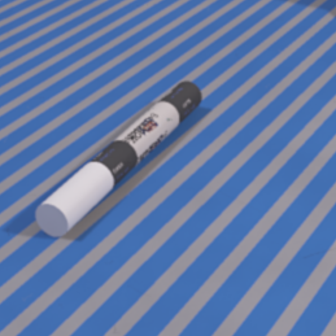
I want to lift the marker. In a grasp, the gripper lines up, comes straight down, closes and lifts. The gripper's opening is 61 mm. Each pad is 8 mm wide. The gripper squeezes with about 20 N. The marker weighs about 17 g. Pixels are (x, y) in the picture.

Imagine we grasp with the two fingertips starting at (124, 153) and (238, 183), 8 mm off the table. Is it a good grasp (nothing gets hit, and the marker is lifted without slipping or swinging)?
No
